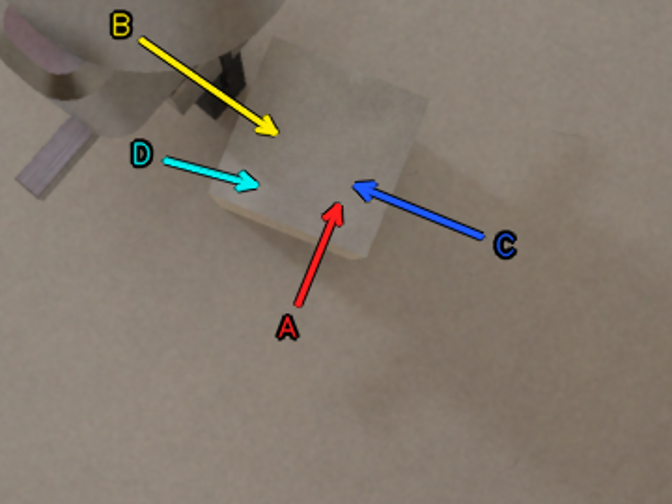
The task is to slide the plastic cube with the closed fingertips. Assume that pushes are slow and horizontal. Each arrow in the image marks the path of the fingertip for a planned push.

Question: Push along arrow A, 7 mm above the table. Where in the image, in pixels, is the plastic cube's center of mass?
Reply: (315, 158)

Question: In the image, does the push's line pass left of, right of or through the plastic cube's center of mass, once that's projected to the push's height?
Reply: Right of it

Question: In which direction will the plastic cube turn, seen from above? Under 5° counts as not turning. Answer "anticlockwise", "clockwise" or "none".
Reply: anticlockwise
